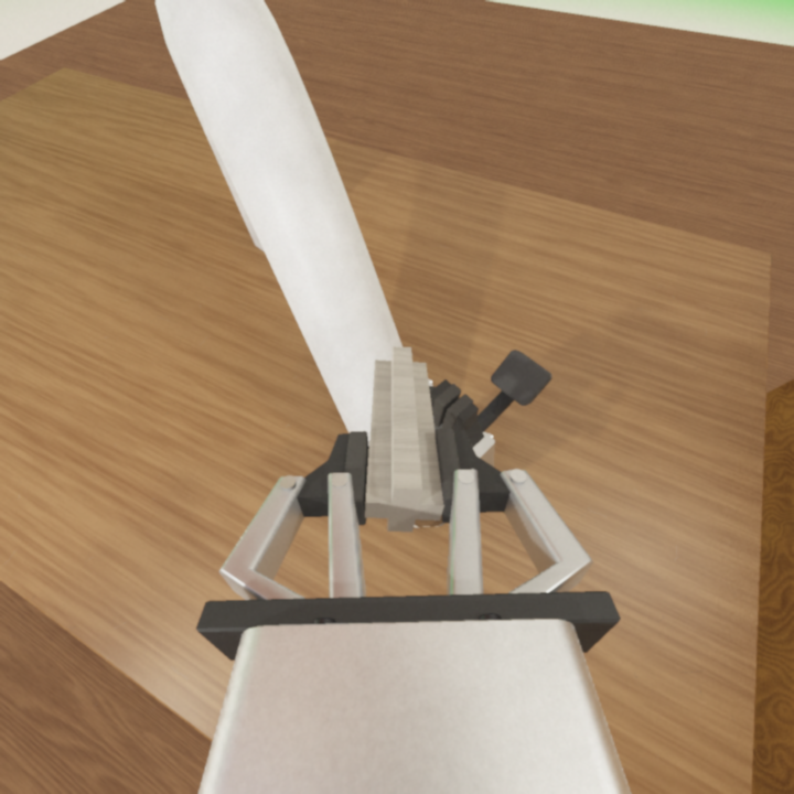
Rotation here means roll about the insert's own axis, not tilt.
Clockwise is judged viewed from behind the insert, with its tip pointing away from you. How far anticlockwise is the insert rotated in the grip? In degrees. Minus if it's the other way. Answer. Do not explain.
-7

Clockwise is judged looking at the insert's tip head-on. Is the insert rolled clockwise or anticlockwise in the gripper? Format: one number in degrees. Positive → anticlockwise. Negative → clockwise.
7

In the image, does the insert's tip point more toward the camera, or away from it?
away
